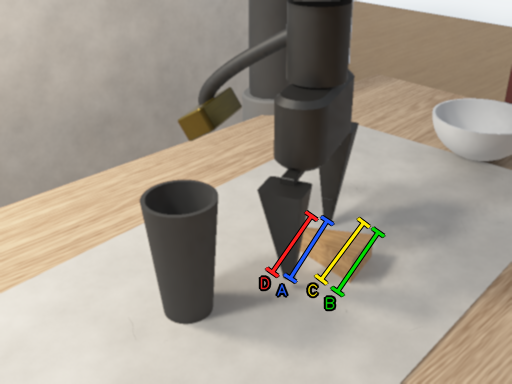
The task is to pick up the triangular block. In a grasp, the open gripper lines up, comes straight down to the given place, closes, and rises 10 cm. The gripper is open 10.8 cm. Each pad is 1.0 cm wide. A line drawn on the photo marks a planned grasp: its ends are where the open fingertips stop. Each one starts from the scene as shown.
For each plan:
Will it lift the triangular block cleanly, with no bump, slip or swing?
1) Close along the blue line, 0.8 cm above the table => Yes.
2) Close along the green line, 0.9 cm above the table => Yes.
